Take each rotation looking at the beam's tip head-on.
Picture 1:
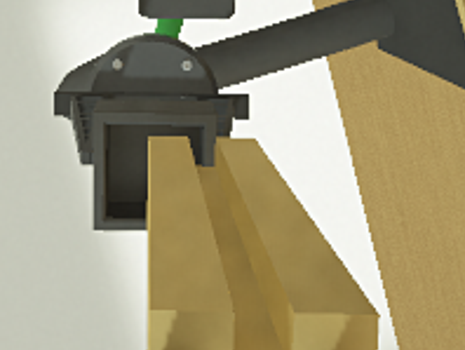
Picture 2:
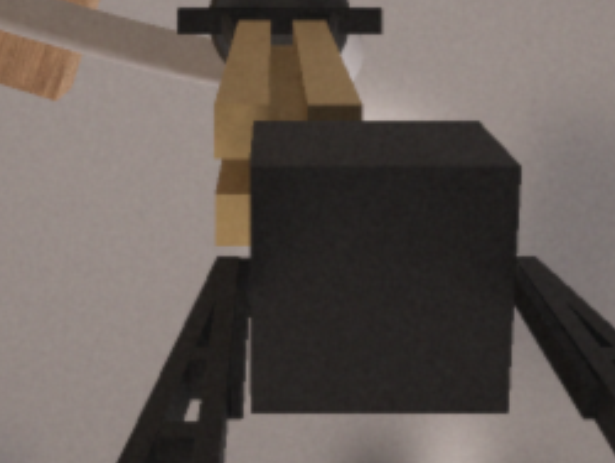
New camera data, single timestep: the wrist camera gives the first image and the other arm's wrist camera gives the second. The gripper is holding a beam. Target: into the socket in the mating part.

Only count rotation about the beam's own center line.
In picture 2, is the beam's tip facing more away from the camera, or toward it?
Toward
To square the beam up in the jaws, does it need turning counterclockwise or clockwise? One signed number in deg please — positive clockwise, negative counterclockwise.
0.0
